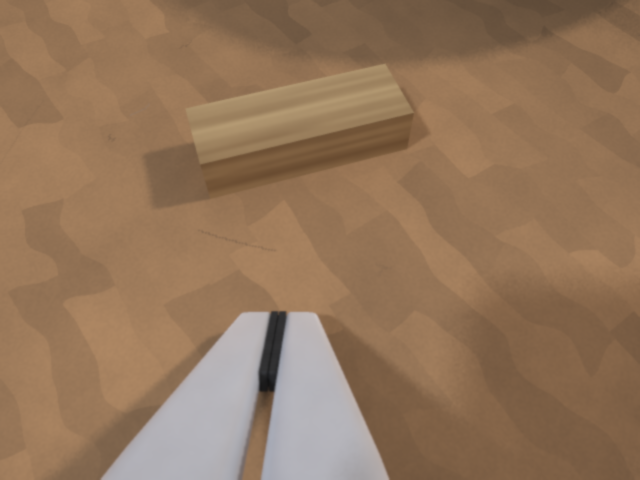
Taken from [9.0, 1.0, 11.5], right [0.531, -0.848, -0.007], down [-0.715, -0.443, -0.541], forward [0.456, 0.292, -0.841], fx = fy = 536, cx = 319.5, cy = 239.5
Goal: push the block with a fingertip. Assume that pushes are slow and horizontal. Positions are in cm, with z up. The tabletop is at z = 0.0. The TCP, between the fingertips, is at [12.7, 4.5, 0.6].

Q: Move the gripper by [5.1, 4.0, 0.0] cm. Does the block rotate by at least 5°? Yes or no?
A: Yes

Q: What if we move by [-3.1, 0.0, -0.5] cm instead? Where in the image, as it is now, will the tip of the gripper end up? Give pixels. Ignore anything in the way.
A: [195, 447]

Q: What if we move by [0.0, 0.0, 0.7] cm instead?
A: [276, 304]

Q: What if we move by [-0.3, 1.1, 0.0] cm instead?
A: [231, 306]
